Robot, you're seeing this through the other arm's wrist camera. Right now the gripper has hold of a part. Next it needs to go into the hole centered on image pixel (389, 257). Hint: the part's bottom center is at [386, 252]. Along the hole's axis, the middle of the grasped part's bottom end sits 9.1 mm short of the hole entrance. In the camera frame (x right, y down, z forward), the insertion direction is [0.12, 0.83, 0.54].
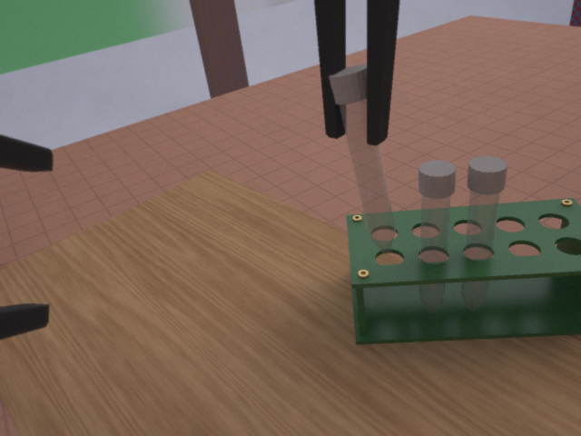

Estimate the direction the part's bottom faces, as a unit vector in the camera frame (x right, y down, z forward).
[0.26, 0.86, 0.43]
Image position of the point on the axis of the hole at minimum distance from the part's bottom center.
[389, 241]
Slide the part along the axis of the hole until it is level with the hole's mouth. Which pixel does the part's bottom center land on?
[386, 268]
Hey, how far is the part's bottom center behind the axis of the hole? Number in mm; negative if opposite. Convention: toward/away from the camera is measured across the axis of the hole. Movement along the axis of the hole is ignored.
-8
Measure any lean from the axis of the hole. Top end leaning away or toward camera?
away
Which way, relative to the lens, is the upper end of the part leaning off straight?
Away from the lens
